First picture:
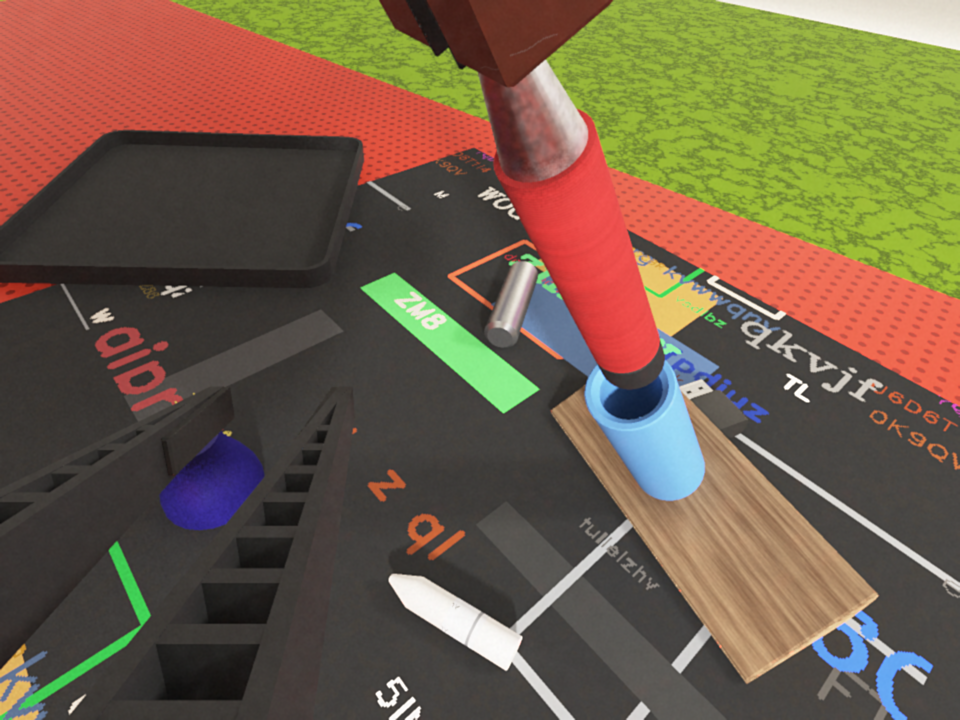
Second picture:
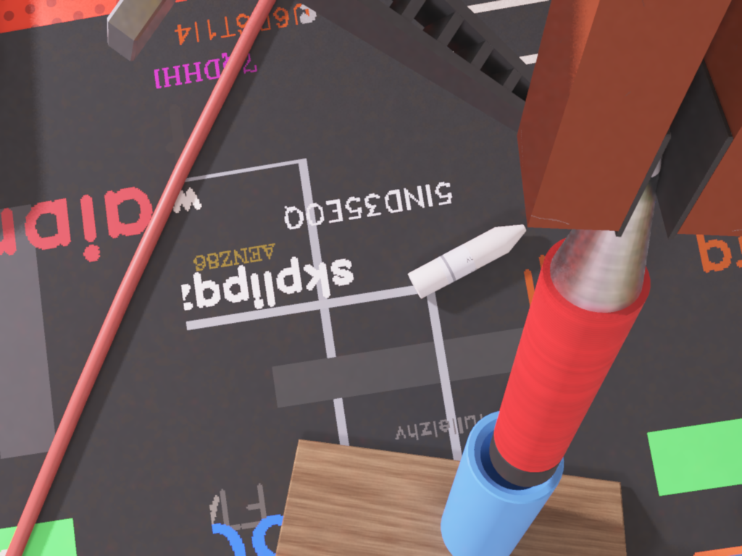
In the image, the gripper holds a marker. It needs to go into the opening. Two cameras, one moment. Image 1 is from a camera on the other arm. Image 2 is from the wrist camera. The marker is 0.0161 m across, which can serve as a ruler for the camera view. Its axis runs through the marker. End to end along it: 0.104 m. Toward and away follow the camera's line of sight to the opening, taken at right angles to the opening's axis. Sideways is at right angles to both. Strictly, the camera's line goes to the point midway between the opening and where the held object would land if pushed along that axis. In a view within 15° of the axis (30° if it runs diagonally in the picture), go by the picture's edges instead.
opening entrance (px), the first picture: (628, 387)
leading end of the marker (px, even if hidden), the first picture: (632, 362)
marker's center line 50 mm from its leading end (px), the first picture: (581, 238)
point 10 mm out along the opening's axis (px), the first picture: (620, 370)
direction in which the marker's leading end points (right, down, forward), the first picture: [0.40, 0.45, 0.80]
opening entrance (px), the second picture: (515, 454)
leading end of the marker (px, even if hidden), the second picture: (523, 454)
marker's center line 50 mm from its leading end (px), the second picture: (566, 348)
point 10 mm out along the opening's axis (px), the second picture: (522, 438)
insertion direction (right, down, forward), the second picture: [-0.02, 0.59, 0.81]
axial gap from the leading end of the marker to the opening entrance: 9.5 mm
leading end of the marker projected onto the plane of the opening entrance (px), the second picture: (515, 469)
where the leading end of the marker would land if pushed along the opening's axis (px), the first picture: (640, 378)
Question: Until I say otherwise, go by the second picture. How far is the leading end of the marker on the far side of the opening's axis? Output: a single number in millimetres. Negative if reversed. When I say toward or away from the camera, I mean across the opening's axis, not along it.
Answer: -3.4
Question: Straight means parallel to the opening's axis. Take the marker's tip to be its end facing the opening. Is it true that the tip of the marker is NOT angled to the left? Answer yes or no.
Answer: yes
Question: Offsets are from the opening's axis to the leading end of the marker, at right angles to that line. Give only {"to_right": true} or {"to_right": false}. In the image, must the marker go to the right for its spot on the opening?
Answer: {"to_right": false}
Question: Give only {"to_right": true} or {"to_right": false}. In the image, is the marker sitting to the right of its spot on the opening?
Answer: {"to_right": true}
